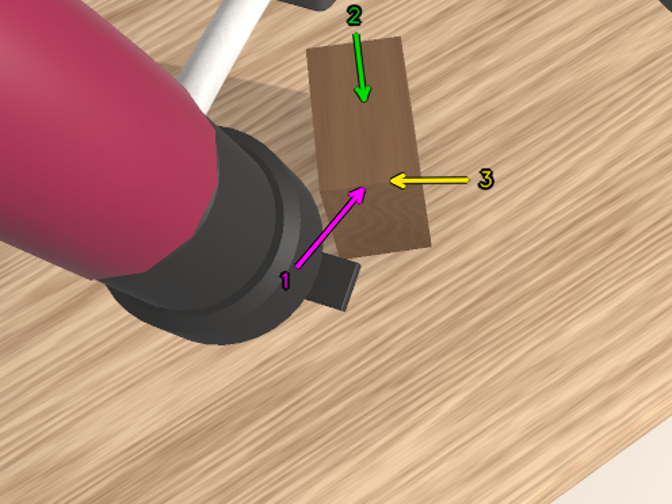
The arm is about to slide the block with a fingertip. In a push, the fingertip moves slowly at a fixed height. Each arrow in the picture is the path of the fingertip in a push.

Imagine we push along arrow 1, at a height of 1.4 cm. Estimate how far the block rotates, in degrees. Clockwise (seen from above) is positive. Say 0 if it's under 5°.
-20
